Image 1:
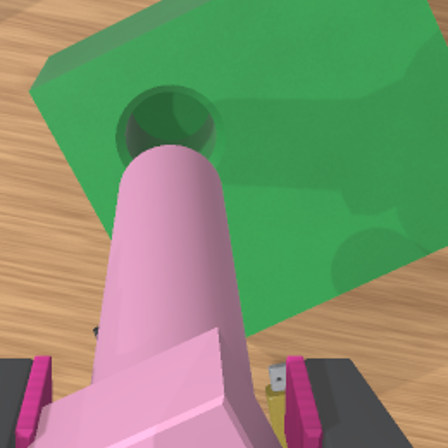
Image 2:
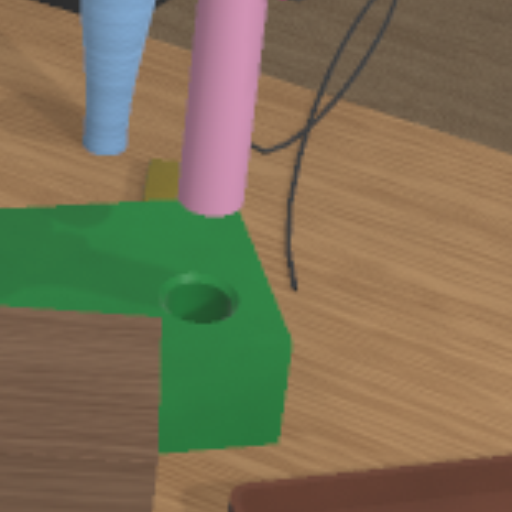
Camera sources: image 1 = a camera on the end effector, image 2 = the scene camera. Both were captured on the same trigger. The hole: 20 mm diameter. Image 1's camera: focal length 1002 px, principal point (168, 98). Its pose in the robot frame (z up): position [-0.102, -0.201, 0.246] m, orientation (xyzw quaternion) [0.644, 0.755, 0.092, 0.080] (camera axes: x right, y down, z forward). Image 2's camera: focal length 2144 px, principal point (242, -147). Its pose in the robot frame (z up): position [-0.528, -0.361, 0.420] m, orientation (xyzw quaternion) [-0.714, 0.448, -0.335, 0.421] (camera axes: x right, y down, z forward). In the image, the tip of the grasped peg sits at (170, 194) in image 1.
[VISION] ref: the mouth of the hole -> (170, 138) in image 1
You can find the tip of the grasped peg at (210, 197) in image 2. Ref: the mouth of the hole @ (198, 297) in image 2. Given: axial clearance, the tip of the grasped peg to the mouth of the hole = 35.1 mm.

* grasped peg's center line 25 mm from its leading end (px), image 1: (170, 247)
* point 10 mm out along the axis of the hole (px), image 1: (170, 152)
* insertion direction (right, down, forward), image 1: [0.00, -0.24, 0.97]
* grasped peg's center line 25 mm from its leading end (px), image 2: (218, 122)
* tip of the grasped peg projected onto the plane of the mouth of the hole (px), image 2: (199, 296)
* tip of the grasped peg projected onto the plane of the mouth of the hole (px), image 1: (170, 140)
